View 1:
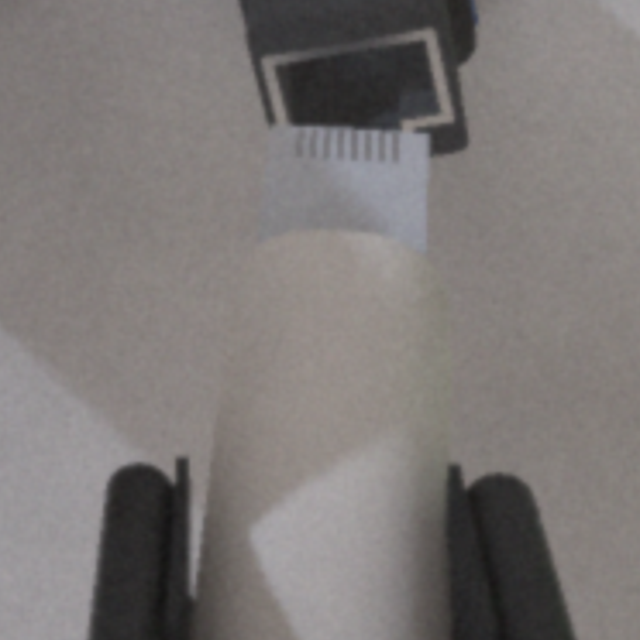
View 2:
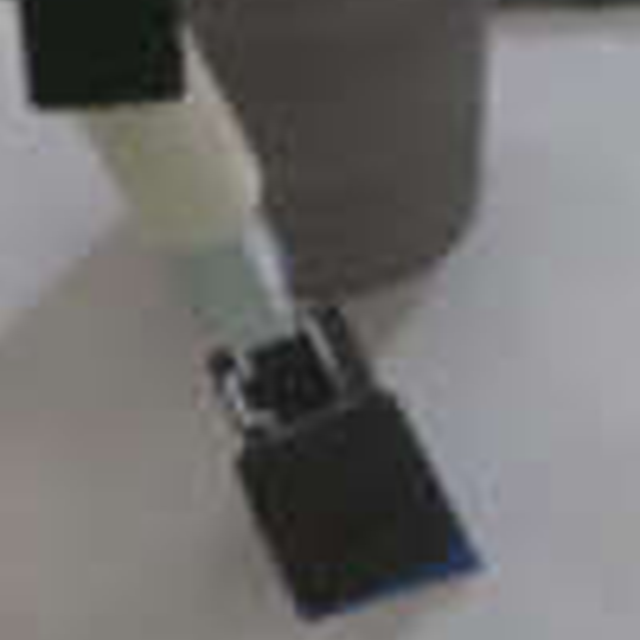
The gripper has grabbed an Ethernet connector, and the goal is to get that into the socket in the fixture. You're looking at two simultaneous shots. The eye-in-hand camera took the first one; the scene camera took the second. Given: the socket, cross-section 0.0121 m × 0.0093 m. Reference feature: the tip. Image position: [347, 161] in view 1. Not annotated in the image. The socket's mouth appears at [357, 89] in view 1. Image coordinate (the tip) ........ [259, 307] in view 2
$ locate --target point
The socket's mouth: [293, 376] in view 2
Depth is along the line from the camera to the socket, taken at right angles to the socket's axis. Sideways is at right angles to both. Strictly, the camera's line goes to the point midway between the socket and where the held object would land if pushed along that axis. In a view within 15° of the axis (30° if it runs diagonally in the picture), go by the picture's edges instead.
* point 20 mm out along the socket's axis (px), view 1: [367, 237]
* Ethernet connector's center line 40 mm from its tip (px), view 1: [323, 581]
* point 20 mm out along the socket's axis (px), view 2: [234, 242]
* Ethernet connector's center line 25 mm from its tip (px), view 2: [162, 128]
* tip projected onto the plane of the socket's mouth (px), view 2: [286, 370]
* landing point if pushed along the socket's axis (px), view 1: [344, 95]
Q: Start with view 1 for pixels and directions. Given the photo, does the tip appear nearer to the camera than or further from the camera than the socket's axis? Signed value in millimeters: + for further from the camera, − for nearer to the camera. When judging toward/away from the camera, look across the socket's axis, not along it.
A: +0.5
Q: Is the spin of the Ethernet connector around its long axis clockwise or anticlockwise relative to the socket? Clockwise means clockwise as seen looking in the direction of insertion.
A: clockwise
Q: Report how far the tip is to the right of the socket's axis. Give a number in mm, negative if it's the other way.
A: -1.1
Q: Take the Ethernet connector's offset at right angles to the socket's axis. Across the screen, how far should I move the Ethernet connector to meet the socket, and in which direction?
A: 1.1 mm to the right
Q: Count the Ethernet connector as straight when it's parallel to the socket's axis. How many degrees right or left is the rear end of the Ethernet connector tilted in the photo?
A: 4.0° left.
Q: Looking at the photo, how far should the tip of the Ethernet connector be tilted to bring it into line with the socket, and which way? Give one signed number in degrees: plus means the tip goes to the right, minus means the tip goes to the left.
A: -4.0°
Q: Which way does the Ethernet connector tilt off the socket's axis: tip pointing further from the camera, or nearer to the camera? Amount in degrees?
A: nearer, 4.2 deg
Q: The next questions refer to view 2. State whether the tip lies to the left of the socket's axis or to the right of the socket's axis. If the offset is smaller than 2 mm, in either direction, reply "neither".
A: neither
